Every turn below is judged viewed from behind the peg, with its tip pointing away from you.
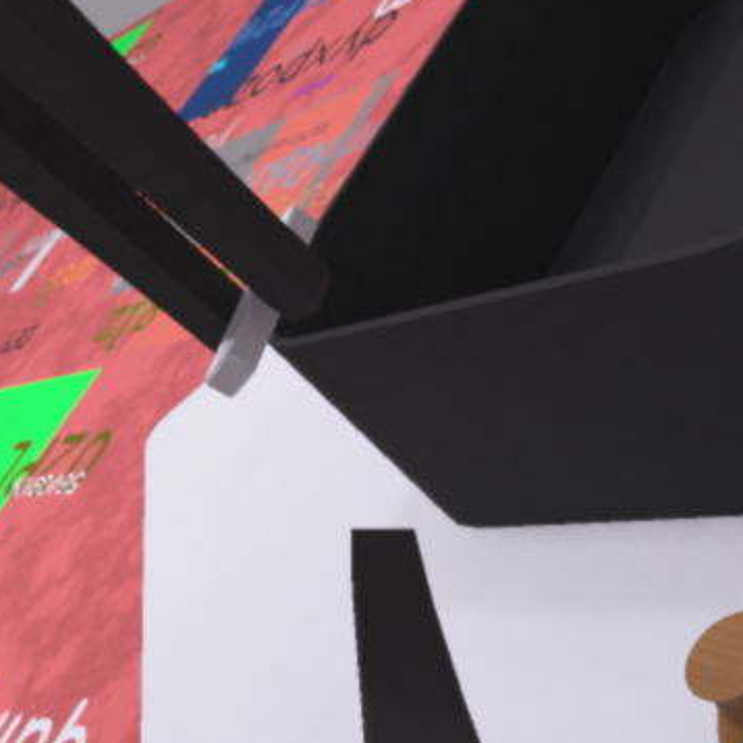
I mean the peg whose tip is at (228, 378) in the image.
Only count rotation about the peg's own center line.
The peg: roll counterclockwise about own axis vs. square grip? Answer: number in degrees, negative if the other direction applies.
-18

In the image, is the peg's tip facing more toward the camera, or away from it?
Toward
